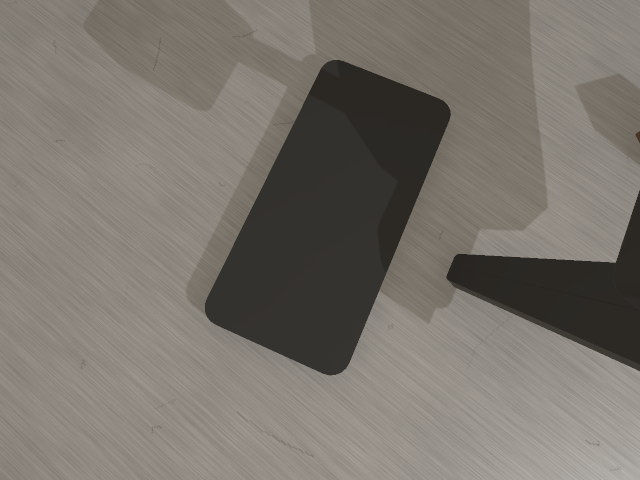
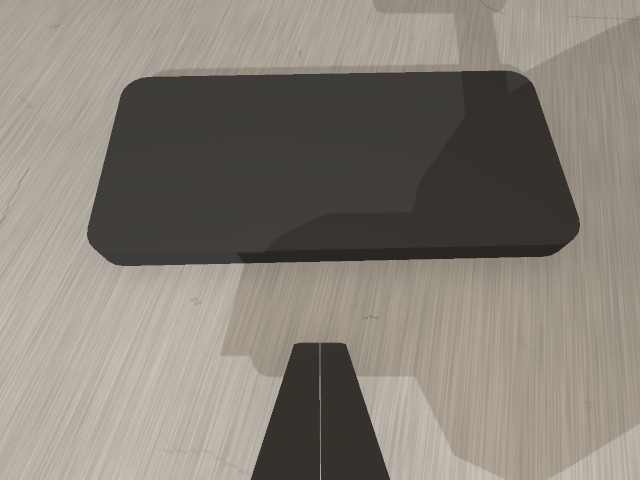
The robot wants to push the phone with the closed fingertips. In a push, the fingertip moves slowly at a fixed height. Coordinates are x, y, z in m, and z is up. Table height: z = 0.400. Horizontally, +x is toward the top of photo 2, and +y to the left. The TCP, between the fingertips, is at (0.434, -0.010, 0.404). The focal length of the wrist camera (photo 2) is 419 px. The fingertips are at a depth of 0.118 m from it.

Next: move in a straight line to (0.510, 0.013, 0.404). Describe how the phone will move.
It slides, and turns clockwise by about 30° (seen from above).

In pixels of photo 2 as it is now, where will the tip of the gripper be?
(258, 140)
